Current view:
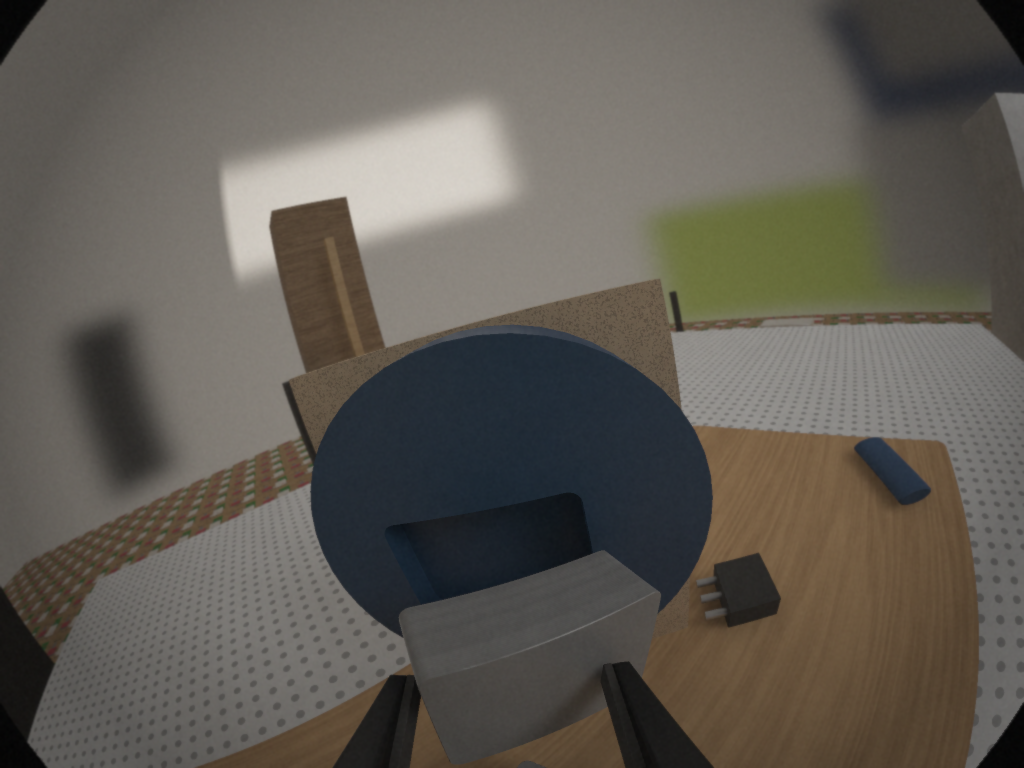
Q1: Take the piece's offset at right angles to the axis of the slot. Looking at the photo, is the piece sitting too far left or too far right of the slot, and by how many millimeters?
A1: Too far right, 6.9 mm
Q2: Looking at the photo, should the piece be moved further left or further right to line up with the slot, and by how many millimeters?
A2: Further left, 6.9 mm
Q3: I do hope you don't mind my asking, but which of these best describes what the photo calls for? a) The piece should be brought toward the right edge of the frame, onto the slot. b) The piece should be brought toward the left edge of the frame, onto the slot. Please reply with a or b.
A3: b
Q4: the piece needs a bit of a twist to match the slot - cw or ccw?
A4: ccw
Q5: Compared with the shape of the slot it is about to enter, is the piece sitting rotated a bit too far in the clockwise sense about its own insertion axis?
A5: Yes
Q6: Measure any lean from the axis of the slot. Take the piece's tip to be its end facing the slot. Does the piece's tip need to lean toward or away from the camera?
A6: It needs to lean toward the camera.
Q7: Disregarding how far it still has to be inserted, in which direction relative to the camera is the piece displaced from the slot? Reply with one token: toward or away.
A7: away
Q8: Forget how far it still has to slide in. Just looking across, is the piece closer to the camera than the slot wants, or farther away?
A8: farther away
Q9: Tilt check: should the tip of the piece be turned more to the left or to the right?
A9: right
